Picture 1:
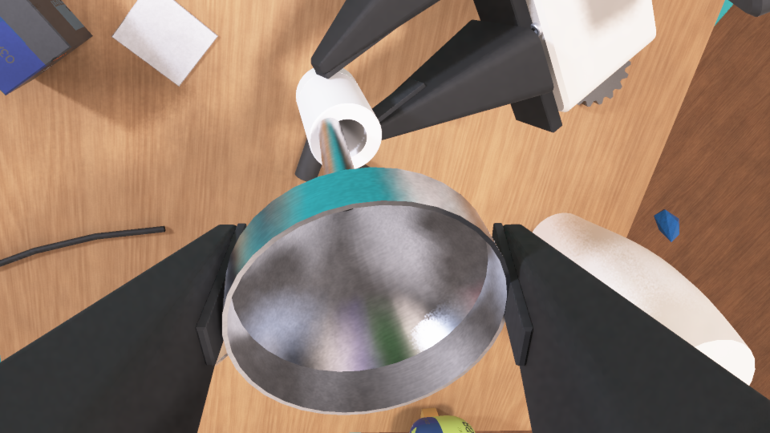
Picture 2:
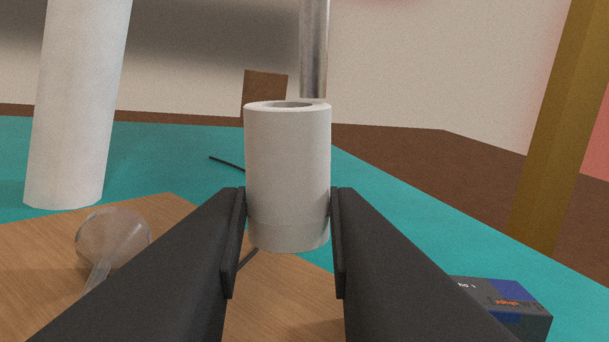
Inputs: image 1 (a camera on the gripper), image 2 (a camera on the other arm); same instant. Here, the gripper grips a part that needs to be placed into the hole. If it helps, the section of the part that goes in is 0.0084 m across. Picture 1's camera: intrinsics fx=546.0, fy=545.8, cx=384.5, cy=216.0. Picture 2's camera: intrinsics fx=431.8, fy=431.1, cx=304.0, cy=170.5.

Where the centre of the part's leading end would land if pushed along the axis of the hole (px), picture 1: [328, 126]
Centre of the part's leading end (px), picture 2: [312, 97]
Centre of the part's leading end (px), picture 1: [329, 128]
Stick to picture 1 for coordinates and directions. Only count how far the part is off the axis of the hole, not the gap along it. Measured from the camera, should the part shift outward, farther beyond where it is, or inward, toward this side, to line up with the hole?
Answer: Outward
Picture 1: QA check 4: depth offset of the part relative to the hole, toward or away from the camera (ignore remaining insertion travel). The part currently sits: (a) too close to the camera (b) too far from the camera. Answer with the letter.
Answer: a
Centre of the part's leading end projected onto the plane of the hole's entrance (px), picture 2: [312, 103]
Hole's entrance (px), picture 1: [346, 139]
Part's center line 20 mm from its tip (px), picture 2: [314, 14]
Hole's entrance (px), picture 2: [287, 104]
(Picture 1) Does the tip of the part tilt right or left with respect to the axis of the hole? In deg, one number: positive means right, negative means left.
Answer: 4
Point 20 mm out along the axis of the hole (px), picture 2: [286, 19]
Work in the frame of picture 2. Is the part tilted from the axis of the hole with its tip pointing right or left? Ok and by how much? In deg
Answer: Left, 1°
